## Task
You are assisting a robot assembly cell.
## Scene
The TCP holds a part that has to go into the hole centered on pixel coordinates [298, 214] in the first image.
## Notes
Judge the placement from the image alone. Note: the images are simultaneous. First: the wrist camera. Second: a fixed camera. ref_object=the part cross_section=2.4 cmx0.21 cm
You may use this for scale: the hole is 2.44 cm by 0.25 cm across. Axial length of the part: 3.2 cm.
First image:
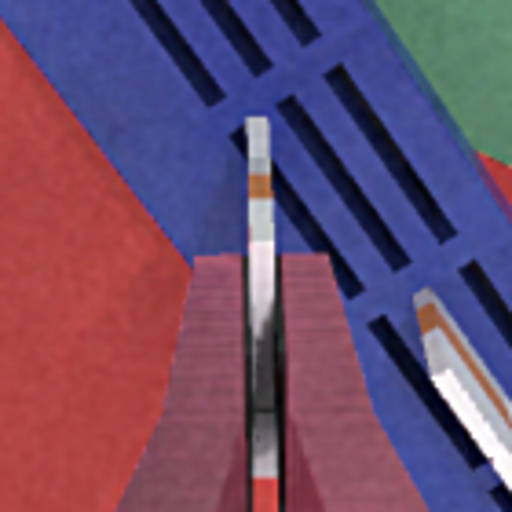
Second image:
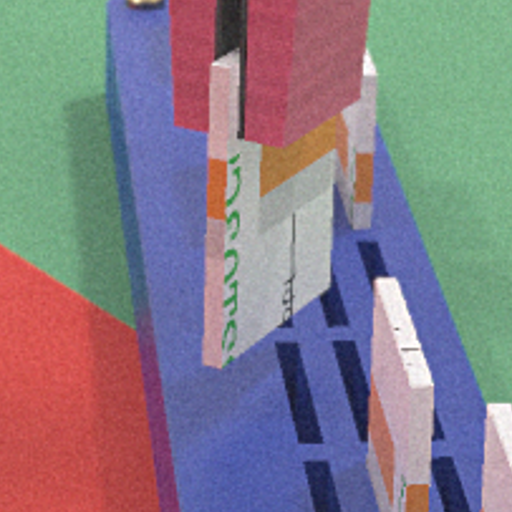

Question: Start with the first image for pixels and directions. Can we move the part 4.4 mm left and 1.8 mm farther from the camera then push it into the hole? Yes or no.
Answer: No. That move goes the wrong way. Turn the part 33° counterclockwise, as seen from its tail end. Move the part 4.4 mm right and 1.8 mm farther from the camera. Then guide it straight in.
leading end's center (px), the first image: (258, 222)
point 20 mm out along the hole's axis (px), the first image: (306, 293)
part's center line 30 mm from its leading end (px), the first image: (263, 355)
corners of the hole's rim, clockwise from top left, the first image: (227, 135), (246, 122), (367, 290), (348, 301)
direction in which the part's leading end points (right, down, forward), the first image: [0.00, -0.38, 0.92]
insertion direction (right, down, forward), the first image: [0.00, -0.38, 0.92]
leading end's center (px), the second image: (268, 326)
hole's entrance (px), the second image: (298, 391)
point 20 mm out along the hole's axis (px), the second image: (304, 209)
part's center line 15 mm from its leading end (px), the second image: (272, 190)
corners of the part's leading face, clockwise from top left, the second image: (202, 366), (312, 284), (329, 288), (221, 370)
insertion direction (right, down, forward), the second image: [-0.05, 0.96, 0.29]
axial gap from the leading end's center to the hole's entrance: 5.7 mm
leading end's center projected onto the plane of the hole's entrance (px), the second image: (266, 376)
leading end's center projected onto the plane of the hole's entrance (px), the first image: (258, 201)
